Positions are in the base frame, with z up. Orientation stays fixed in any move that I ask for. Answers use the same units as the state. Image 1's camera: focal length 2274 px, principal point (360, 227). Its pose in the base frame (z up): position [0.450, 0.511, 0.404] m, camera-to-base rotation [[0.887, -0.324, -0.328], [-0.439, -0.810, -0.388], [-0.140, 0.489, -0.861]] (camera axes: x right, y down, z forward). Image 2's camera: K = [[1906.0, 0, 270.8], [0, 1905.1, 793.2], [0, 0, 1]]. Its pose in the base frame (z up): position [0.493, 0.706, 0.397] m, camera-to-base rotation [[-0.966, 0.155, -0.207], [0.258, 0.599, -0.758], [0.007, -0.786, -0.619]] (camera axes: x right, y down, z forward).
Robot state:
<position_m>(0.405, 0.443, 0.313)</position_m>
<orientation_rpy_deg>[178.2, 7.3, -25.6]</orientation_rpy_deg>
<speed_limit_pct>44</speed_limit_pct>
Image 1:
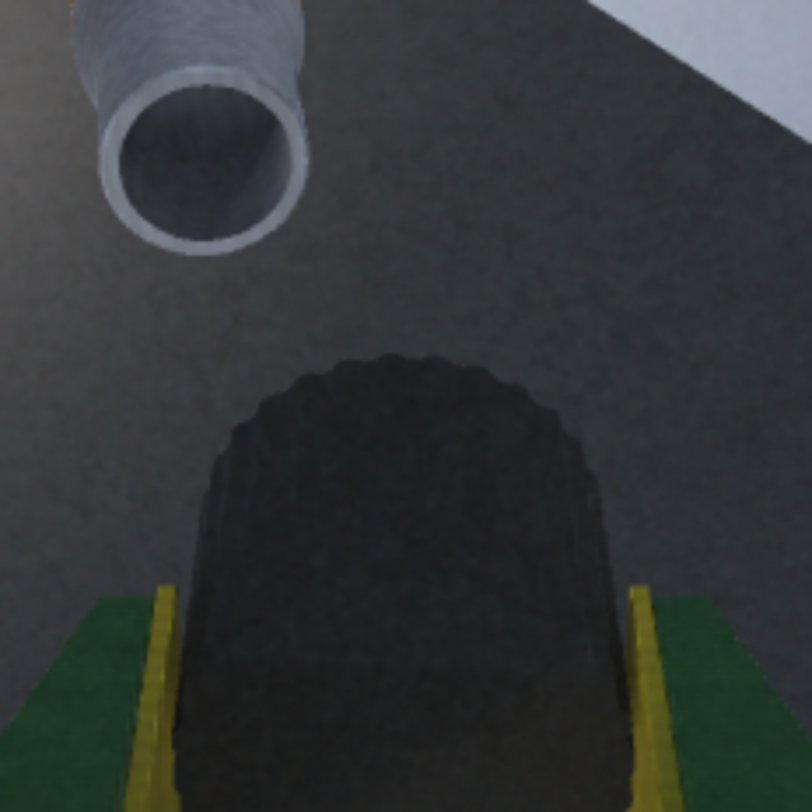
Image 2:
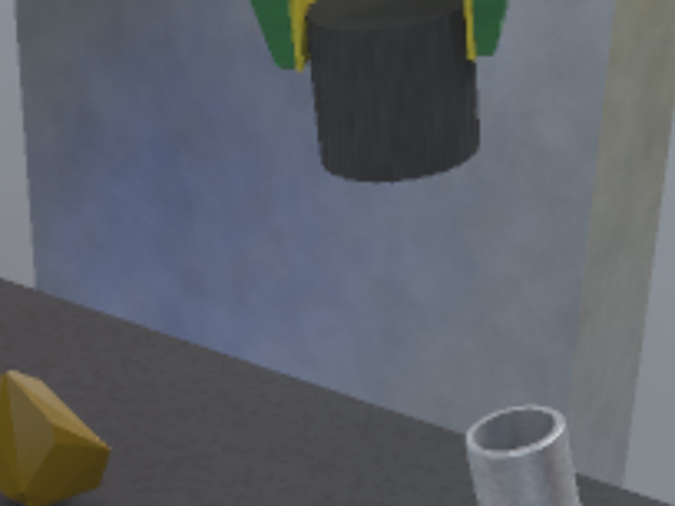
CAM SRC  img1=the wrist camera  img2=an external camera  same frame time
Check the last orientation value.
[178.2, 7.3, -25.6]

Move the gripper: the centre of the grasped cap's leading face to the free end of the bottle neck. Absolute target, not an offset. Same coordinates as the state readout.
(0.387, 0.452, 0.270)

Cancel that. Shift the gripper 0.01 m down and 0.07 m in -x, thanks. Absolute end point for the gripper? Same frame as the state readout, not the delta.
(0.335, 0.443, 0.303)
